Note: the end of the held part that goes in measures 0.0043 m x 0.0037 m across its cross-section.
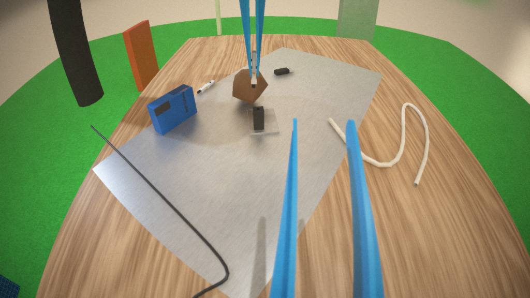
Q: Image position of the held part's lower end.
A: [253, 87]
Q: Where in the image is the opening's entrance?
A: [258, 109]
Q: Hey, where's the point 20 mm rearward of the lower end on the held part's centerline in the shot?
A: [254, 72]
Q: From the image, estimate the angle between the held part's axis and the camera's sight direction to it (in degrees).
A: 59.7
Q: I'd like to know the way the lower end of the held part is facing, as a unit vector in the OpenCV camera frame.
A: [-0.03, 0.70, 0.71]
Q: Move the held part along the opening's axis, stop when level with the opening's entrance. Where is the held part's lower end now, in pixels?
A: [254, 107]
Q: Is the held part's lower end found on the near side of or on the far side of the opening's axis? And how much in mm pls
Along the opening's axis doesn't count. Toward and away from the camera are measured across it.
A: Hard to tell from this view: probably between 3.0 mm to the near side and 7.0 mm to the far side. A closer look or another angle would help.
